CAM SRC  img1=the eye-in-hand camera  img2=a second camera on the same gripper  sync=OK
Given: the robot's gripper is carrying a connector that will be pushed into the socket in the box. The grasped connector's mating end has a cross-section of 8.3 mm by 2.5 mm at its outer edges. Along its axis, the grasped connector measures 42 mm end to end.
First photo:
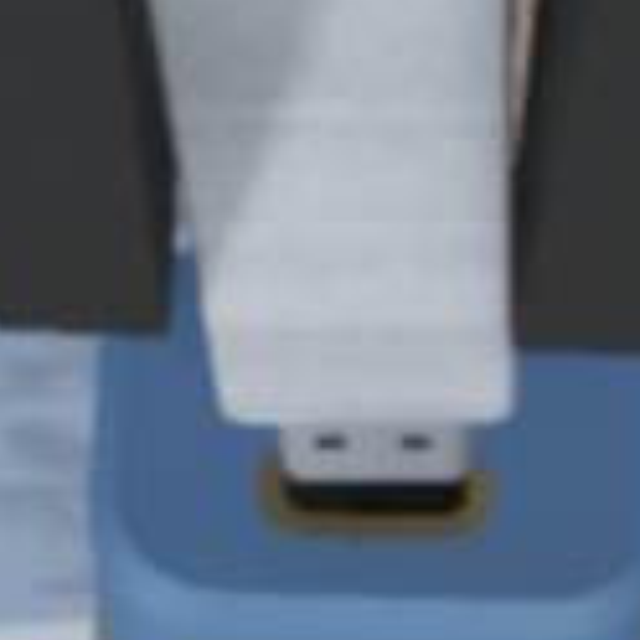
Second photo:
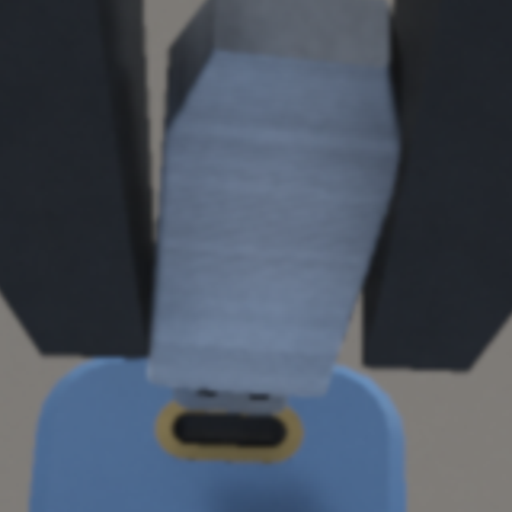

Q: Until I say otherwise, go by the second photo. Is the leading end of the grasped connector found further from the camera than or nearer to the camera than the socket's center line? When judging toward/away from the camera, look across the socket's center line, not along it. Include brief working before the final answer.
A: The second photo: tip at [230, 397], socket at [229, 430]
The first photo: tip at [377, 459], socket at [375, 488]
Let g be the gap along the axis, d the offset away from the second photo's camera, and s the offset to the right in the second photo
s ≈ 0.0 mm
In the second photo it looks 2.3 mm out along the axis: 0.46 g + 0.89 d = 2.3
In the first photo it looks 1.3 mm out along the axis: 0.47 g - 0.88 d - 0.01 s = 1.3
Solving: g = 3.9 mm, d = 0.6 mm
Answer: Further

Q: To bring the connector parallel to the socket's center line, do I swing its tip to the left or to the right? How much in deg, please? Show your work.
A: Tip at [230, 397]
30 mm back along its center line: [274, 167]
If it were straight, that would be at [238, 130]
The difference has a component of 36.8 px to the right
At about 18.79 px/mm, that's 36.8 / 18.79 = 2.0 mm
Its rear end leans asin(2.0 / 30) = 4° that way, so its tip points to the left
Answer: Right, 4°

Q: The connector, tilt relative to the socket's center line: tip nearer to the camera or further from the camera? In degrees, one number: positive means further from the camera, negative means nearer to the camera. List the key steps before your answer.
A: If it were straight, the connector would be seen about 28° from end-on
It's seen about 24° from end-on
Its rear end leans 28 - 24 = 4° nearer to the camera, so its tip points further from the camera
Answer: 4

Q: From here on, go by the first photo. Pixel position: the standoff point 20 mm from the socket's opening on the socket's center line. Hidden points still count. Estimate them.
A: [383, 241]

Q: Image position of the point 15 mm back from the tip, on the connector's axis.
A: [359, 248]

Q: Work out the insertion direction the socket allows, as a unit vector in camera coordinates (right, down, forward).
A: [-0.04, 0.42, 0.91]

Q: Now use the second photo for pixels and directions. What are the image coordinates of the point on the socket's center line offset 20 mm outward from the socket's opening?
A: [234, 282]

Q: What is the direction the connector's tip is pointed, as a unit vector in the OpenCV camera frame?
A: [-0.13, 0.32, 0.94]

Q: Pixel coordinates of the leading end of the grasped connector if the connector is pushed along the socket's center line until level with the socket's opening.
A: [229, 422]

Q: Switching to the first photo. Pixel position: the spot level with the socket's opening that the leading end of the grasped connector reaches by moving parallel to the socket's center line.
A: [376, 501]

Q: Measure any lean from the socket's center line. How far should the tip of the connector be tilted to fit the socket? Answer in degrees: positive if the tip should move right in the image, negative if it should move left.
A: -4°

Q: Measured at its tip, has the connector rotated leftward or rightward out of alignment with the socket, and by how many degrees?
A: Rightward, 4°
